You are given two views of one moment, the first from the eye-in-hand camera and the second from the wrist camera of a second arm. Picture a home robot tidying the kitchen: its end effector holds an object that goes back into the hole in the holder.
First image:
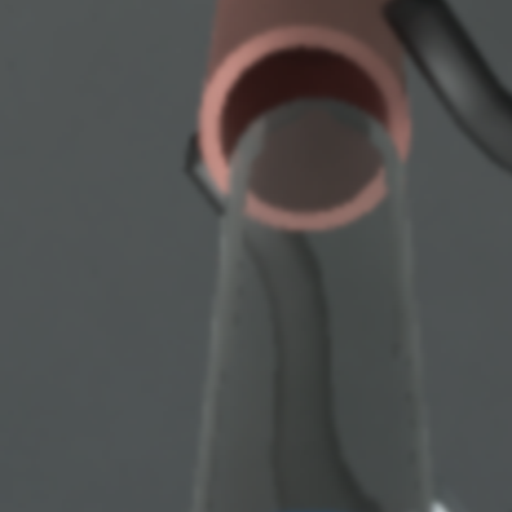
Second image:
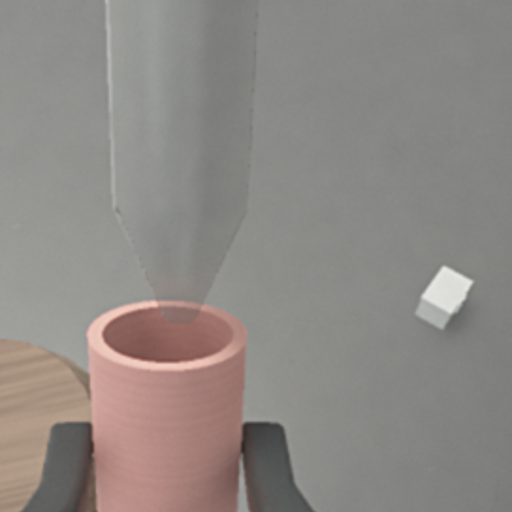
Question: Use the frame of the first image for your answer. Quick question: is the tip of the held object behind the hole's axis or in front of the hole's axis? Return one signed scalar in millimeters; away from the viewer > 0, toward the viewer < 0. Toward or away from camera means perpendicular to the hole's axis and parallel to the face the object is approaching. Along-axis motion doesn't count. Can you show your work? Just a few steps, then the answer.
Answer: The first image: tip at (317, 129), hole at (304, 131)
The second image: tip at (179, 317), hole at (167, 332)
Let g be the gap along the axis, d the offset away from the first image's camera, and s the offset to the right in the first image
s ≈ 1.5 mm
In the first image it looks -0.3 mm out along the axis: 0.34 g + 0.94 d - 0.01 s = -0.3
In the second image it looks 2.5 mm out along the axis: 0.9 g - 0.35 d - 0.25 s = 2.5
Solving: g = 2.7 mm, d = -1.3 mm
Final answer: -1.3
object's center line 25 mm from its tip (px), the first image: (316, 207)
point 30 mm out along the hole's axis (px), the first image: (302, 226)
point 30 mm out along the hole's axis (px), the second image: (167, 143)
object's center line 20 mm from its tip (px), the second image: (181, 193)
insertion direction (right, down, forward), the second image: [0.00, 0.84, 0.55]
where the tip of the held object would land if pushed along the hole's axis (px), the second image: (179, 332)
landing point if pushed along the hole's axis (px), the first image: (317, 121)
